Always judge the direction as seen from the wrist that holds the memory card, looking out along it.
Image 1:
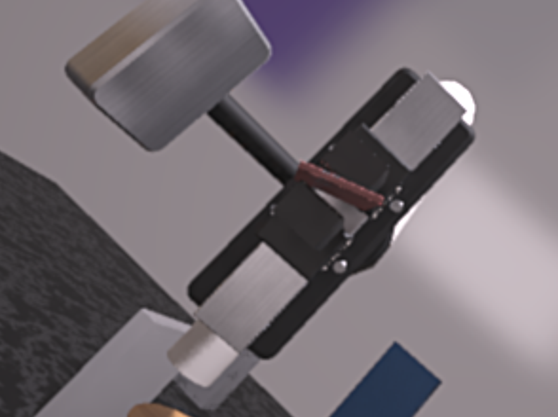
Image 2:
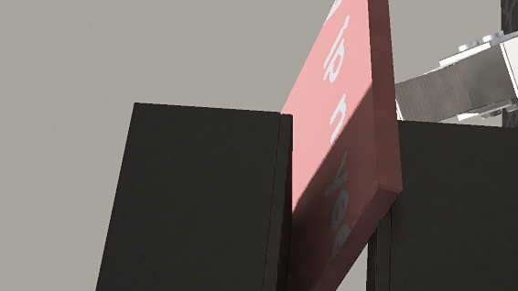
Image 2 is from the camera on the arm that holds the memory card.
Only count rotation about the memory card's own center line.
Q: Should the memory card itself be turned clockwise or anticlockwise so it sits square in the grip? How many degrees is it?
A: 19° anticlockwise

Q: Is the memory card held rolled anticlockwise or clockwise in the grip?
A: clockwise
